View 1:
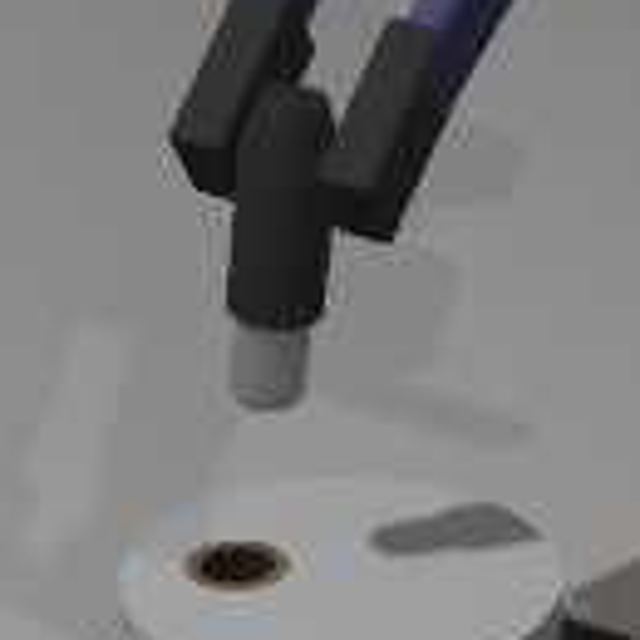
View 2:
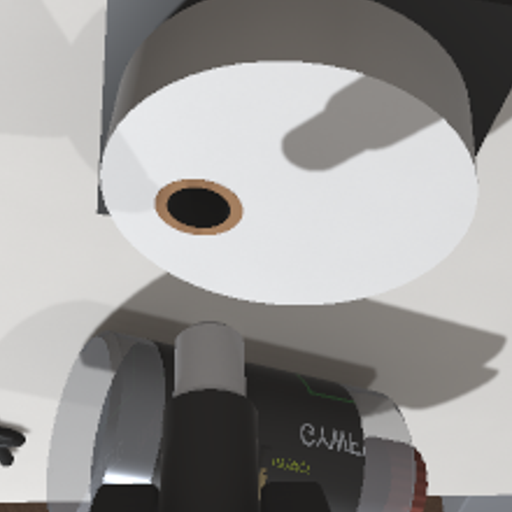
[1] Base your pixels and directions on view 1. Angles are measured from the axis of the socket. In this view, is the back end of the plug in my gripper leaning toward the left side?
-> No

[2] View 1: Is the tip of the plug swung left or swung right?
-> It's swung left.

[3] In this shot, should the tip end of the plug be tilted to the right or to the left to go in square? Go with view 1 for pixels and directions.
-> It should be tilted to the right.

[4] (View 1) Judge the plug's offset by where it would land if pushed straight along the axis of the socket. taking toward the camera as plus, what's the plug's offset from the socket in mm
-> +1.0 mm

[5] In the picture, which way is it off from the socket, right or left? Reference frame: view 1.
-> right

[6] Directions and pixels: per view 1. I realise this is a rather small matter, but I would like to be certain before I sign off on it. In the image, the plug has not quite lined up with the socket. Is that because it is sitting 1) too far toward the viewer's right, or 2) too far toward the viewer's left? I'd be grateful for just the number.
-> 1

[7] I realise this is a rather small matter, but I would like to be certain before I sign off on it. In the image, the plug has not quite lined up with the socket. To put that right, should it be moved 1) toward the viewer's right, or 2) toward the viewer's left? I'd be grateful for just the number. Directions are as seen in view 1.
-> 2
